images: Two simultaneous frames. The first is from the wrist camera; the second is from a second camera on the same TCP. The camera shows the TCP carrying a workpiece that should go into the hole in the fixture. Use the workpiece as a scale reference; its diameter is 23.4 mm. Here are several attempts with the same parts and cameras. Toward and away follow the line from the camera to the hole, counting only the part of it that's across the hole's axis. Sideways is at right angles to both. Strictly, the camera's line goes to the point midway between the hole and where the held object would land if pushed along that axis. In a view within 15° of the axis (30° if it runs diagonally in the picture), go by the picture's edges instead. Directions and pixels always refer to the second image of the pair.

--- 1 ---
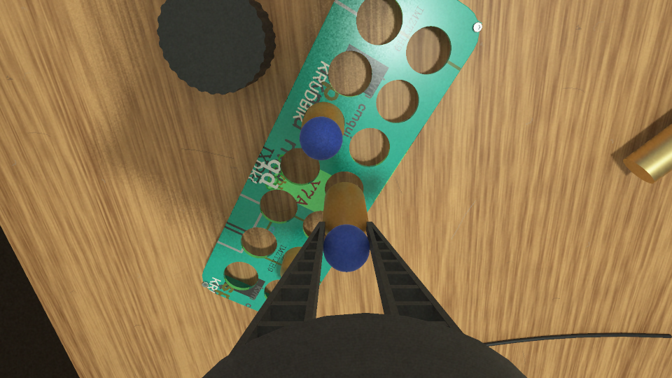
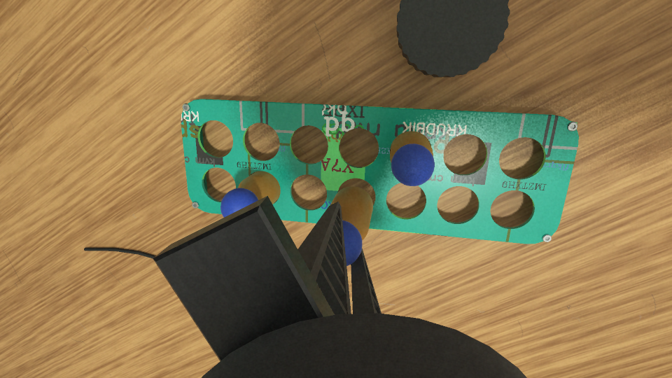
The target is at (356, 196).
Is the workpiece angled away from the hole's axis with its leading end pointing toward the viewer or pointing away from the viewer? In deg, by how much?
0.0°
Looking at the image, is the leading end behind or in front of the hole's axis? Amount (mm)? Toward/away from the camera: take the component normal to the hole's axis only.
0.0 mm
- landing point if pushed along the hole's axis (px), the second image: (356, 196)

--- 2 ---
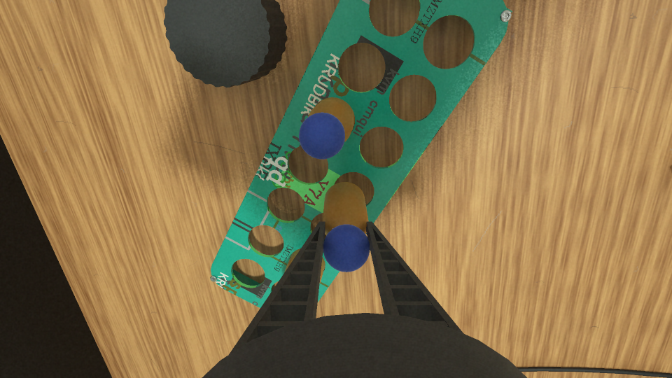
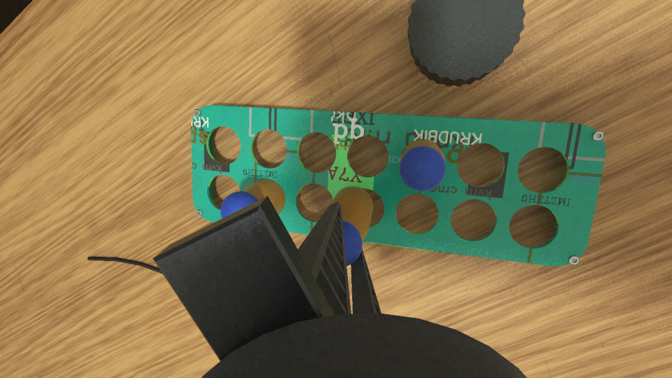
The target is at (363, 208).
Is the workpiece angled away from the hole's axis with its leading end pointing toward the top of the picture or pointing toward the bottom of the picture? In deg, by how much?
6.6° up
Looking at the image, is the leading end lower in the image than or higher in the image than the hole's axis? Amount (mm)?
2.5 mm higher
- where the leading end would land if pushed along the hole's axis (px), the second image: (354, 203)

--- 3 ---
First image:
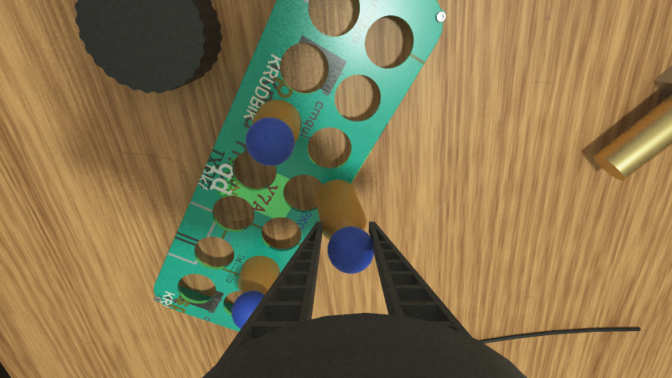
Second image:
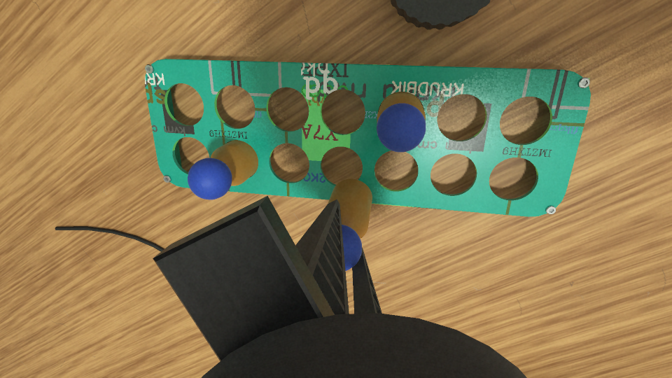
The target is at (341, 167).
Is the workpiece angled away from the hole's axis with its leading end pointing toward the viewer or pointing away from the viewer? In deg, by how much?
4.5° toward
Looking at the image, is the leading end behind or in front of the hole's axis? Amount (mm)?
13.9 mm behind
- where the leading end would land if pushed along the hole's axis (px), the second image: (352, 196)

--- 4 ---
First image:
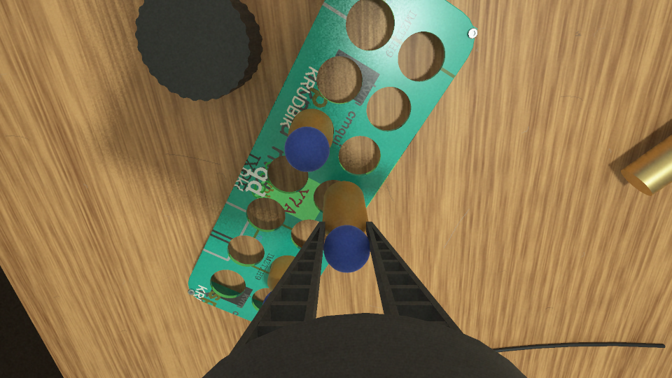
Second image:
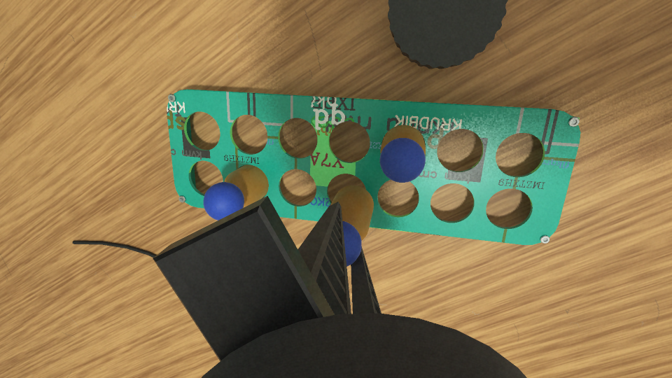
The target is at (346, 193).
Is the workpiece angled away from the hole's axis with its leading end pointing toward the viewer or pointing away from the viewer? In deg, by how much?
0.5° toward
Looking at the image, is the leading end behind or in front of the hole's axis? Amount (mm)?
1.6 mm behind
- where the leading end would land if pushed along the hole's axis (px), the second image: (355, 200)

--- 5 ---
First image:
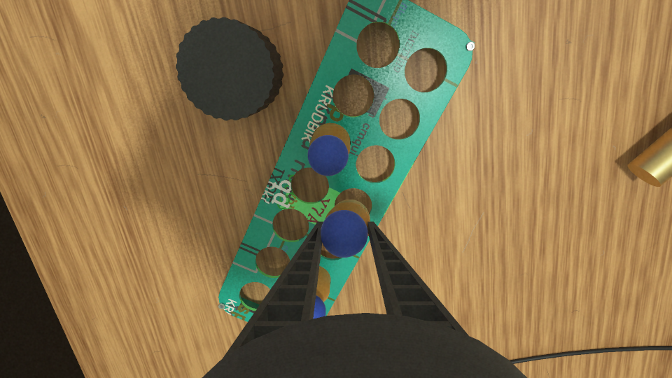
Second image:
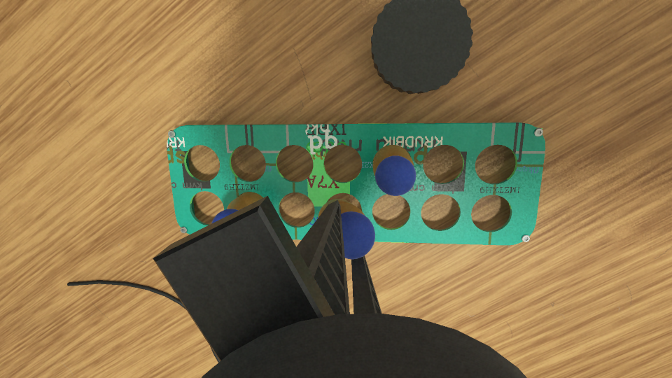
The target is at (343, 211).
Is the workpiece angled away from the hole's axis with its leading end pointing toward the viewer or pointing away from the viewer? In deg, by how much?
13.8° away
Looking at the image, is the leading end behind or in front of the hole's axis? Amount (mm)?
1.5 mm in front
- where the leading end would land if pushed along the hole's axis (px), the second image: (341, 208)

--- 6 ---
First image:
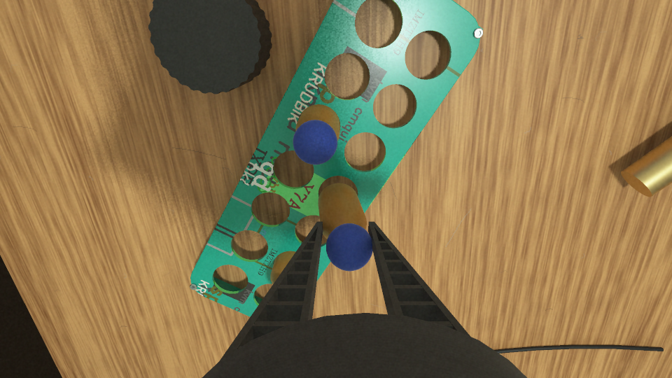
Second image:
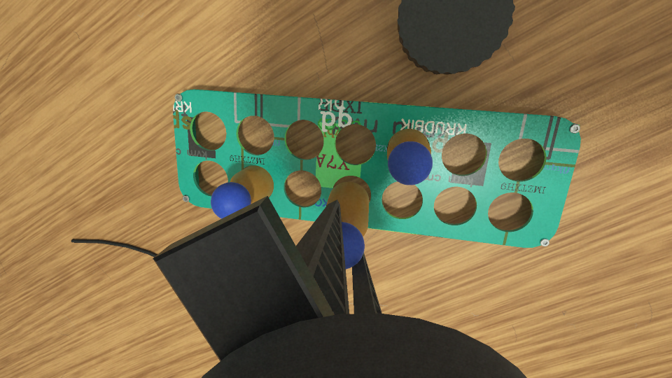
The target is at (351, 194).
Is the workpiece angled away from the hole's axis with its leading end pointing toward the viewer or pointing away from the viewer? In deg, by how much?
2.8° toward
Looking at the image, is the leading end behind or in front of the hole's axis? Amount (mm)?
0.0 mm
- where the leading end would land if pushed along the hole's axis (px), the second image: (351, 194)
